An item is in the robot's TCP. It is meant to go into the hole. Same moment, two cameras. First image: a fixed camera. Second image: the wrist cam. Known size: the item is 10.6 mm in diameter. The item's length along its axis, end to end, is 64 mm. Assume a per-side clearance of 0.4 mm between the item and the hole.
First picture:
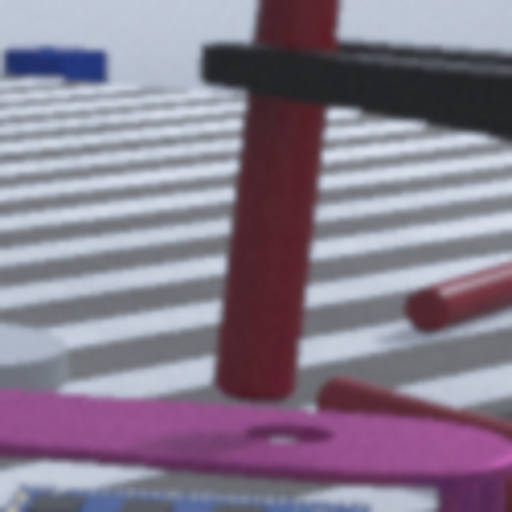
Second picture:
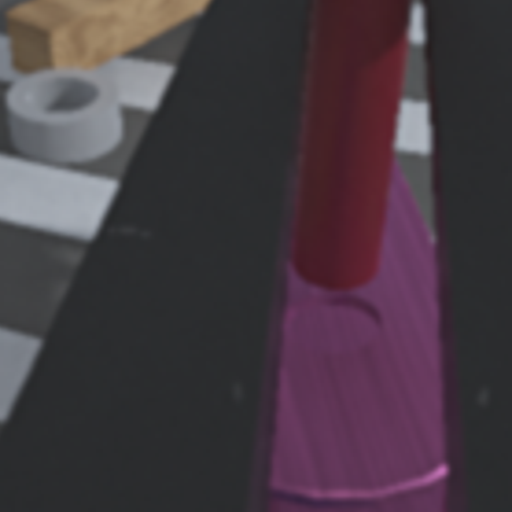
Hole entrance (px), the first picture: (289, 433)
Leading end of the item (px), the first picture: (252, 398)
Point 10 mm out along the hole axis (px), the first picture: (290, 354)
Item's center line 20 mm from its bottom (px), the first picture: (270, 242)
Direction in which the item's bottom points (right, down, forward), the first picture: [-0.11, 0.99, 0.05]
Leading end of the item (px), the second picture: (334, 269)
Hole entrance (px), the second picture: (332, 321)
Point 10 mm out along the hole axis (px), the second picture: (332, 255)
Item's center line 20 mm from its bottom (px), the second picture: (348, 137)
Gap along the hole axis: 3.9 mm
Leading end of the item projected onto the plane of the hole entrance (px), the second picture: (334, 295)
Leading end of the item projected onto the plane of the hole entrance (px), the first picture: (251, 428)
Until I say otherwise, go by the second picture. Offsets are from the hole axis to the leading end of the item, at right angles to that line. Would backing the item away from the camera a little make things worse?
Yes
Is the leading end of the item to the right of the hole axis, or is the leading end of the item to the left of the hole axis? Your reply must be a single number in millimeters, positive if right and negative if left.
+0.1
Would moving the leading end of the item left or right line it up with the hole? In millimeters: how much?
0.1 mm left
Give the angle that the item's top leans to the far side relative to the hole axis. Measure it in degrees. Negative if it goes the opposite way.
-5
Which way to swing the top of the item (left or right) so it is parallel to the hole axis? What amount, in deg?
4° left
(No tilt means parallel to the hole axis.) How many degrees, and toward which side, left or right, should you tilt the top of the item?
4 degrees, left
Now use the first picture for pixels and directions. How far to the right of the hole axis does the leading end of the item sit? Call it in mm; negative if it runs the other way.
-4.7
